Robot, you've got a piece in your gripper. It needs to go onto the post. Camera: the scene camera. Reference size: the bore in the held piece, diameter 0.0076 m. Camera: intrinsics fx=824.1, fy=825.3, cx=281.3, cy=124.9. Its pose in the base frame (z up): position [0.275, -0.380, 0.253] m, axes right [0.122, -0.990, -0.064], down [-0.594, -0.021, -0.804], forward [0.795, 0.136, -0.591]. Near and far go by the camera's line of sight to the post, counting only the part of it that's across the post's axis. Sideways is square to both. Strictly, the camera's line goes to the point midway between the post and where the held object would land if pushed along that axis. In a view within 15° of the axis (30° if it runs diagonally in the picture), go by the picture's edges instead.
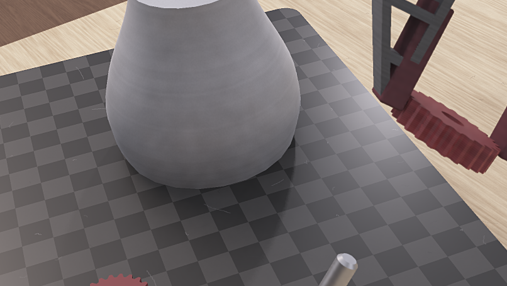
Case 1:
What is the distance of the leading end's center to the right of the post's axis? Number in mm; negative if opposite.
3.7
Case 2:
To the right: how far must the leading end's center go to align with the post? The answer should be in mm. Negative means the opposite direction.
-3.7
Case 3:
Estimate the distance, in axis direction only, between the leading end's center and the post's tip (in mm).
46.1 mm
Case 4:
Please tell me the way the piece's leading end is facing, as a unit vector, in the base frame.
[-0.35, 0.52, -0.78]
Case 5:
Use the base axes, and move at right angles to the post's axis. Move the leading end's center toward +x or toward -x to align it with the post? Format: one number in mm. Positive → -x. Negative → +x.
-0.1
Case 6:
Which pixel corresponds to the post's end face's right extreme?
(356, 263)
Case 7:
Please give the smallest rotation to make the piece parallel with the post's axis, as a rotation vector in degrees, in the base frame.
[-4, -6, -2]
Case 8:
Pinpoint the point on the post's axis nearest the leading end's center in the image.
(425, 135)
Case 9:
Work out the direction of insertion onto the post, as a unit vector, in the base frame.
[-0.25, 0.47, -0.85]
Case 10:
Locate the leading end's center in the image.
(437, 141)
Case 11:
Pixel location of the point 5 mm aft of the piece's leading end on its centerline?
(447, 126)
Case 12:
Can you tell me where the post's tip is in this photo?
(349, 258)
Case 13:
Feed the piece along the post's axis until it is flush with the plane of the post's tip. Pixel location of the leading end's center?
(360, 263)
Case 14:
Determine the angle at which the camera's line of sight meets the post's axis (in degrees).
63 degrees
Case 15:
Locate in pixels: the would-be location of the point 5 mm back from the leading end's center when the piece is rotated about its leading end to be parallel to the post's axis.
(446, 126)
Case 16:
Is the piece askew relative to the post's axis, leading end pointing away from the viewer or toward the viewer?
Toward
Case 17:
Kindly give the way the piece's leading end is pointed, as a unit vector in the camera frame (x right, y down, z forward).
[-0.51, 0.82, 0.25]
